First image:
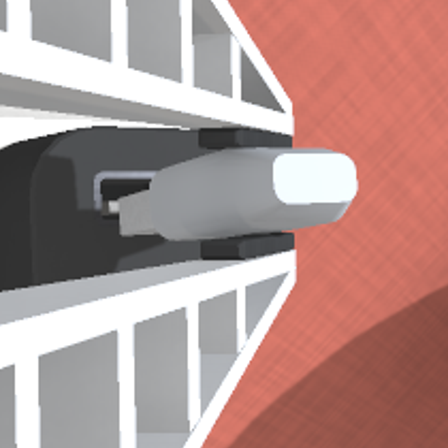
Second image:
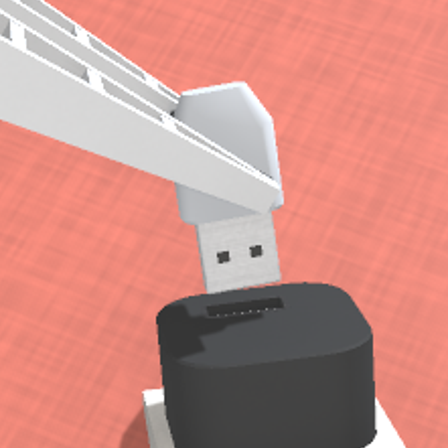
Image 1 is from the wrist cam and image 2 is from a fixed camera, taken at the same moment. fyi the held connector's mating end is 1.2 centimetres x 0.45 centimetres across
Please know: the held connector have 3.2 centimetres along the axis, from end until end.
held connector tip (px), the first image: (165, 215)
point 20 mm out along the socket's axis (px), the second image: (236, 189)
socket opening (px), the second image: (245, 307)
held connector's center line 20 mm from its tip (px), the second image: (224, 163)
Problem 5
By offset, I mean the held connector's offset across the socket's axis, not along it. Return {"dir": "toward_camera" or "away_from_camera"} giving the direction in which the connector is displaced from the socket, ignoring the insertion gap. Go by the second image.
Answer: {"dir": "toward_camera"}
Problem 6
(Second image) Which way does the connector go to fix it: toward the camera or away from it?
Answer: Away from the camera, 2.4 mm.
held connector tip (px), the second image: (242, 284)
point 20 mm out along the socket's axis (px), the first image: (240, 188)
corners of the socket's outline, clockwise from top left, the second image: (205, 306), (280, 297), (285, 307), (209, 317)
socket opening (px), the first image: (148, 198)
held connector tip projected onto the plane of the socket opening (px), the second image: (244, 312)
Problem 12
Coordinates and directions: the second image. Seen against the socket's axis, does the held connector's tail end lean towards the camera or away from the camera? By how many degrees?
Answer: 4° away
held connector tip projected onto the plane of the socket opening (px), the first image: (145, 216)
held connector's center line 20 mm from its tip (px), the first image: (252, 193)
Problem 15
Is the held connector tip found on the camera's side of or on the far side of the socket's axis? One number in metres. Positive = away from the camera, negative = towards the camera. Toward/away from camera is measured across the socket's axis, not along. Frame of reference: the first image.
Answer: -0.0006
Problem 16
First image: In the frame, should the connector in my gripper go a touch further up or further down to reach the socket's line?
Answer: up
